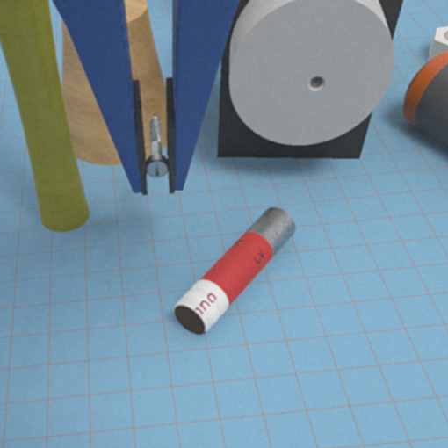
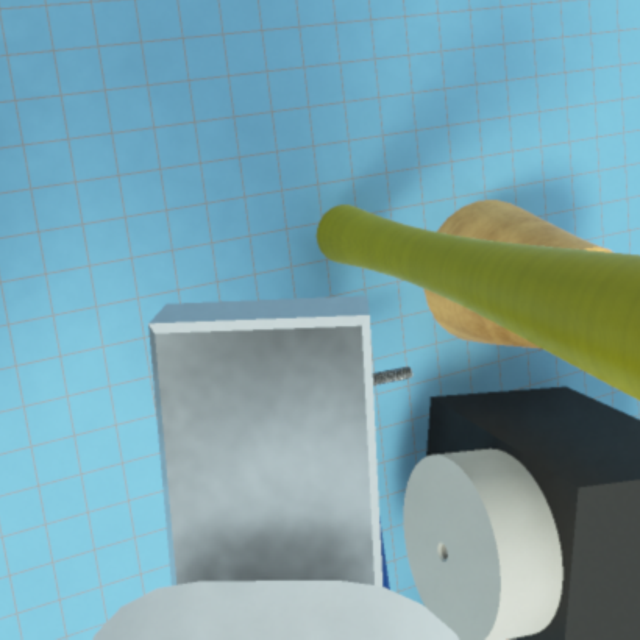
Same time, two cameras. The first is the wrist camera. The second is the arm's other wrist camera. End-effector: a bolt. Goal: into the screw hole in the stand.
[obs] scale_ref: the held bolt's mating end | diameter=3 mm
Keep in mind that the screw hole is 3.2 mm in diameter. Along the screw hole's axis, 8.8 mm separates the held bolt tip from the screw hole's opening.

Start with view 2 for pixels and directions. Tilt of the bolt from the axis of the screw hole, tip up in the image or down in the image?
Up
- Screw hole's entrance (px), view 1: [316, 83]
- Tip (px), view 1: [154, 121]
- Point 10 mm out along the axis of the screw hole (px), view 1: [319, 104]
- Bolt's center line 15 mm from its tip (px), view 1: [156, 154]
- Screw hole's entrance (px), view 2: [442, 552]
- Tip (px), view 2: [409, 372]
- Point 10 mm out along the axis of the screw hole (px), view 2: [405, 558]
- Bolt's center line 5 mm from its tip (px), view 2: [390, 375]
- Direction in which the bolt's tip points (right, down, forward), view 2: [0.94, -0.11, 0.34]
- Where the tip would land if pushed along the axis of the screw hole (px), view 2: [442, 370]
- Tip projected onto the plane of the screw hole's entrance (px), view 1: [157, 103]
